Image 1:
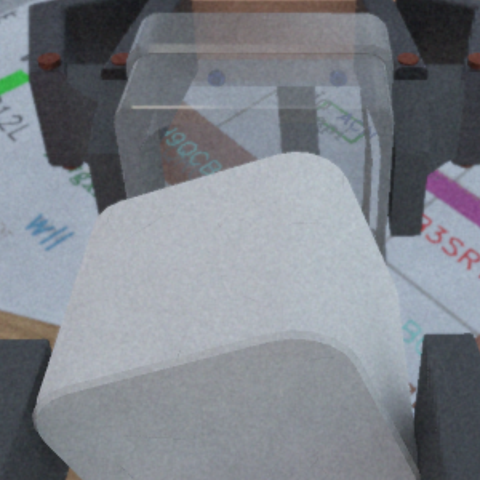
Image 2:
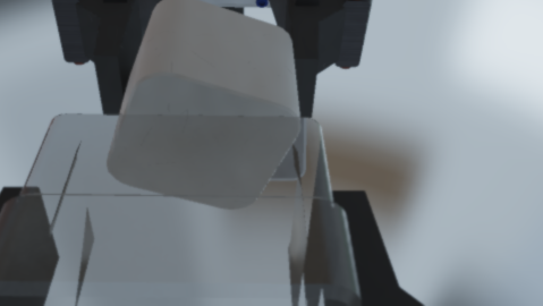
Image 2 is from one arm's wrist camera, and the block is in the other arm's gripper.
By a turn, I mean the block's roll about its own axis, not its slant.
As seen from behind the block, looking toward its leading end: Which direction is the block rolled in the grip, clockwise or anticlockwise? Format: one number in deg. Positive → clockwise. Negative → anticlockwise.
-20
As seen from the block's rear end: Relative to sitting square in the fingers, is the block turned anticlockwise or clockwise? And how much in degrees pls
anticlockwise, 20°
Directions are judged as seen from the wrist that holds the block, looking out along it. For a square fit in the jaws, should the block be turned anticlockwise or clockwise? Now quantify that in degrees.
clockwise, 20°
